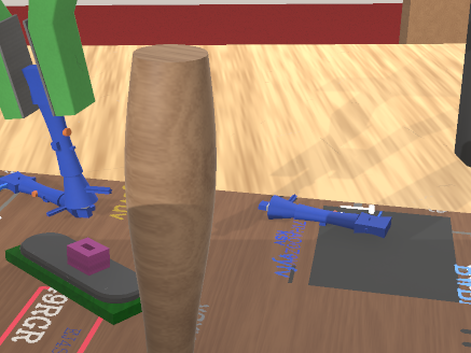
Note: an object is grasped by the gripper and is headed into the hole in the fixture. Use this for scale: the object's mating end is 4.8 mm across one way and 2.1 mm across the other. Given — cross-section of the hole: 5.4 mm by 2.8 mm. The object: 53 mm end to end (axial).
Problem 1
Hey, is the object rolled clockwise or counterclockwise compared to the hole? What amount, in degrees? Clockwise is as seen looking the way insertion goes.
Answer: Can't tell exactly from this view: probably between 2 degrees clockwise and 33 degrees counterclockwise. I'd look again from closer, or from another side.
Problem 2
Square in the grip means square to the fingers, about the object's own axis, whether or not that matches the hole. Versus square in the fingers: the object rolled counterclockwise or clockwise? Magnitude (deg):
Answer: Unclear from this view: somewhere between 29 degrees clockwise and 7 degrees counterclockwise. A closer look or another angle would help.
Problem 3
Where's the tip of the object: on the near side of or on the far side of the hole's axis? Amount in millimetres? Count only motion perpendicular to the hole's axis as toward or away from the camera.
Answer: 13.7 mm to the near side
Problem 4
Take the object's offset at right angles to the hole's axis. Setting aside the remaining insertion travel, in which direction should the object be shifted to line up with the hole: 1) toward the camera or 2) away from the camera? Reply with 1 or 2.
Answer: 2
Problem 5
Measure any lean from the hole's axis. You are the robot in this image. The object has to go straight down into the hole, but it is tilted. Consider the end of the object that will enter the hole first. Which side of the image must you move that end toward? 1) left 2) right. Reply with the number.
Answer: 1
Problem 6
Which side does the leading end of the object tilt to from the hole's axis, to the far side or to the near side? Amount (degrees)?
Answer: 2 degrees to the near side
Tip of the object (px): (85, 216)
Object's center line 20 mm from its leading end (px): (68, 162)
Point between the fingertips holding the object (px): (49, 110)
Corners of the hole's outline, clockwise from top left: (80, 245), (86, 243), (95, 248), (89, 250)
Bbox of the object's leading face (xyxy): [78, 214, 92, 218]
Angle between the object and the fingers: 0 degrees
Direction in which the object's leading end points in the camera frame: [0.26, 0.90, 0.35]
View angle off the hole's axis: 64 degrees
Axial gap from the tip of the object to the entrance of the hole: 18.1 mm
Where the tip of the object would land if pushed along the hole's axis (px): (87, 264)
